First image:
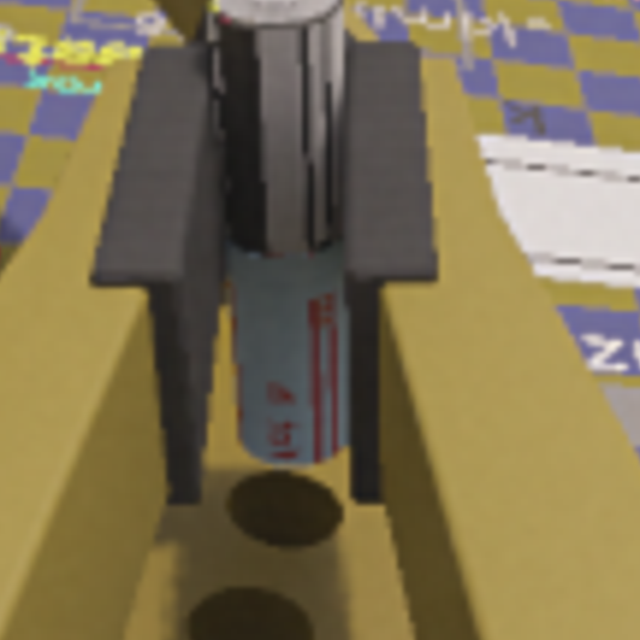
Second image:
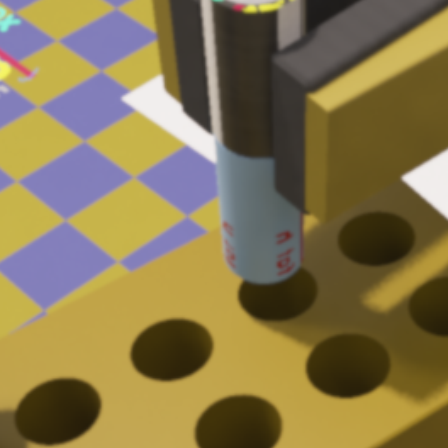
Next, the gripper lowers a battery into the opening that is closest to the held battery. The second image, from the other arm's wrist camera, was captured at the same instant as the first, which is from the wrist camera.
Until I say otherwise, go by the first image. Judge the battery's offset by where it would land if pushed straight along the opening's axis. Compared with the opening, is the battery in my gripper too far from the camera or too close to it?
It's too far from the camera.
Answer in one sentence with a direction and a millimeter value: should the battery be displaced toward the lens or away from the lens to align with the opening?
It should be displaced 1 mm toward the lens.
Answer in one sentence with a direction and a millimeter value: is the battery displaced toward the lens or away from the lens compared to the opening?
It is displaced 1 mm away from the lens.
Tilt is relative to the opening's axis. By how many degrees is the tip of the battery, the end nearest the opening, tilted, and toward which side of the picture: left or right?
9° to the right
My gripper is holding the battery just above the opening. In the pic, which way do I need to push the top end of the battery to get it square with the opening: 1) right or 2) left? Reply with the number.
1
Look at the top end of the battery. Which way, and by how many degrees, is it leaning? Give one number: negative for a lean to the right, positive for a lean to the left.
+9°
